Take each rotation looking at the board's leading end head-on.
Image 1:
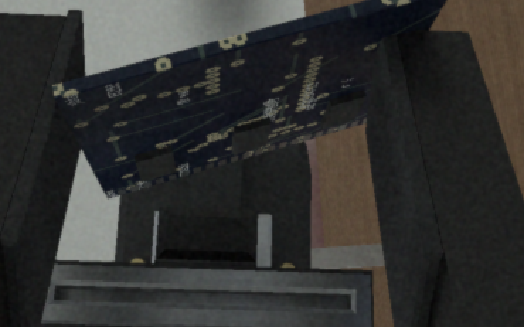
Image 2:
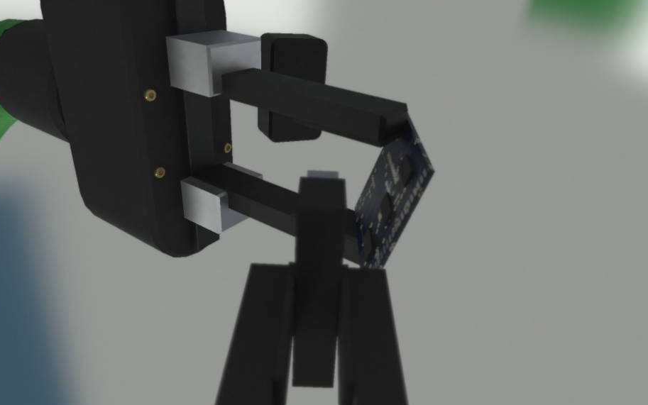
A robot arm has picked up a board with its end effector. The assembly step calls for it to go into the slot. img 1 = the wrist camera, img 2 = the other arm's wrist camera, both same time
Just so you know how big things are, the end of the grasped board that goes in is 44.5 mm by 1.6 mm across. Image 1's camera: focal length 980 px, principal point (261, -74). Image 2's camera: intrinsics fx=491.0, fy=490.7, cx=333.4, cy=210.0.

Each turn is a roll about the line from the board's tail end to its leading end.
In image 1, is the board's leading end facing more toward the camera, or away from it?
away
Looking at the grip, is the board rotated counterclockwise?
no
